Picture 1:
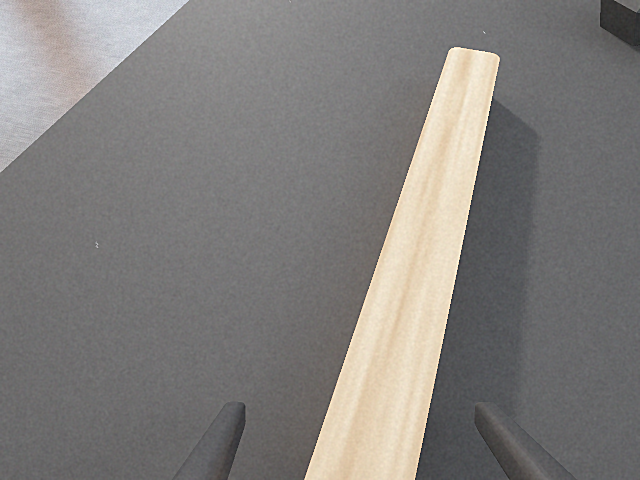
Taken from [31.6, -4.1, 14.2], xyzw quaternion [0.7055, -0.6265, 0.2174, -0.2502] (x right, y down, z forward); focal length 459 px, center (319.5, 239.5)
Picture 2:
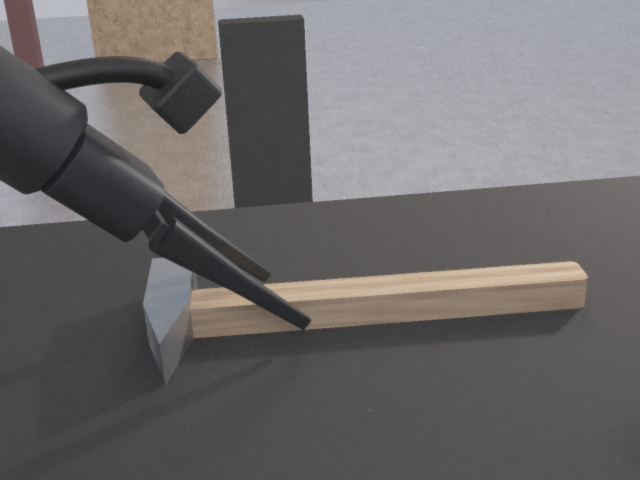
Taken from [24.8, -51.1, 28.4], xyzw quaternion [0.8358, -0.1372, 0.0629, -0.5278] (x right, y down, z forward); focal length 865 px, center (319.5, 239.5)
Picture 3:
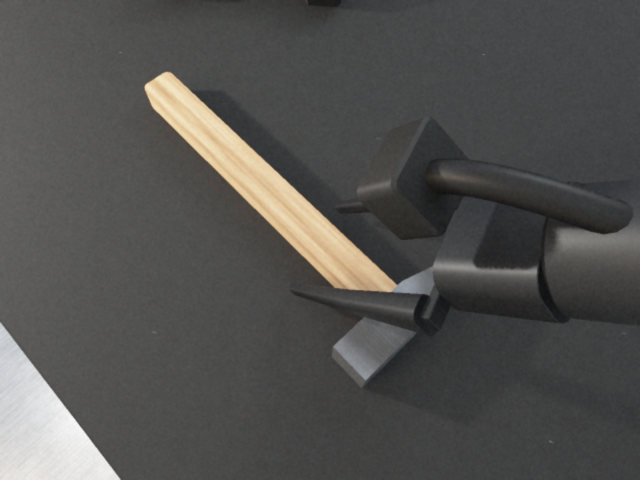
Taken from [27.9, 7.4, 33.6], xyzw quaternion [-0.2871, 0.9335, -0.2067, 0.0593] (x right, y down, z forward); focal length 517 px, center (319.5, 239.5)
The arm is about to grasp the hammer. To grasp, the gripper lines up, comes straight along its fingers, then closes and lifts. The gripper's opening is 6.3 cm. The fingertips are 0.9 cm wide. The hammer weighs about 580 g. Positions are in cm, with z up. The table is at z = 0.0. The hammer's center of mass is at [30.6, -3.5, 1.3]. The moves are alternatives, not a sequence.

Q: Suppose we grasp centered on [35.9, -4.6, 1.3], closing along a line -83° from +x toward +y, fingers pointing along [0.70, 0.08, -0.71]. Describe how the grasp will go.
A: It swings in the fingers, since they grip too far from its center of mass.

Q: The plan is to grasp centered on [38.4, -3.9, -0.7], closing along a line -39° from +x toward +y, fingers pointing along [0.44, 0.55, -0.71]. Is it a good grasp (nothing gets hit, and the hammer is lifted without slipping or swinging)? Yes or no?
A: No
